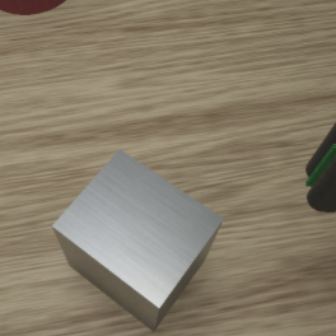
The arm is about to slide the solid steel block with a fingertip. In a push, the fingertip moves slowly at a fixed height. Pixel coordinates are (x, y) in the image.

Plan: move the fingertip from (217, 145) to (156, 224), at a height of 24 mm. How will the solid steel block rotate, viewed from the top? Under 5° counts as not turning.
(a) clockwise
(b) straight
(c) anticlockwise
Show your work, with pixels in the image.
In the image, it goes mostly down.
The center of mass is at (137, 245).
The push's line passes through the center of mass.
Pushing down, through the center of mass, slides it with almost no turn.
Answer: b
